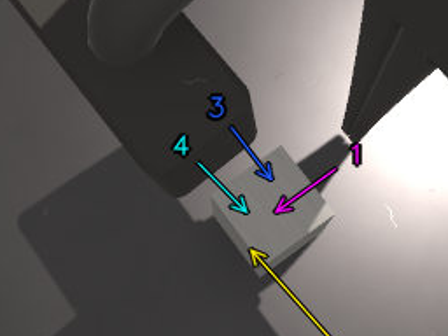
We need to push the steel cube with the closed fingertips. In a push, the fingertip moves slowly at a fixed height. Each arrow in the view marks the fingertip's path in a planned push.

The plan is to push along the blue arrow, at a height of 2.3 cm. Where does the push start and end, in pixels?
From (231, 127) to (271, 179)

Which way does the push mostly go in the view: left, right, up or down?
down

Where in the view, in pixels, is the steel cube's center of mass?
(269, 214)

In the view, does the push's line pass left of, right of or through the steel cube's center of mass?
Right of it

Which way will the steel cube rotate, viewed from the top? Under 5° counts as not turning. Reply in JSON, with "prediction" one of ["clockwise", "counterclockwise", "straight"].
{"prediction": "clockwise"}
